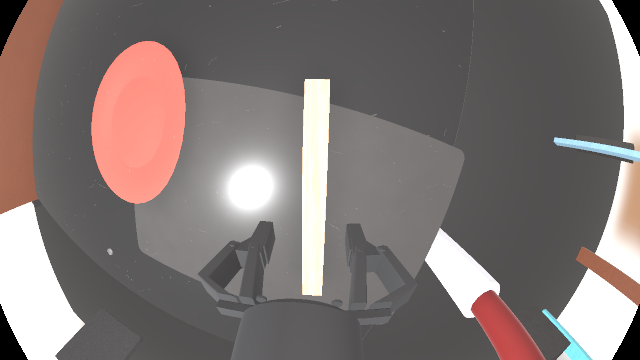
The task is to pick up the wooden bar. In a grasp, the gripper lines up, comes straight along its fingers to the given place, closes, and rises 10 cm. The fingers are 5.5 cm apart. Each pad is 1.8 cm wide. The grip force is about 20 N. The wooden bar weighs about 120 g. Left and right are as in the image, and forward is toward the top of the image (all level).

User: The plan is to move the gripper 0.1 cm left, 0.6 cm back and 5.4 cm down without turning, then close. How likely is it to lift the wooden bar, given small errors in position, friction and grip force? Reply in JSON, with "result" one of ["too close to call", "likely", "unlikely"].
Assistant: {"result": "unlikely"}
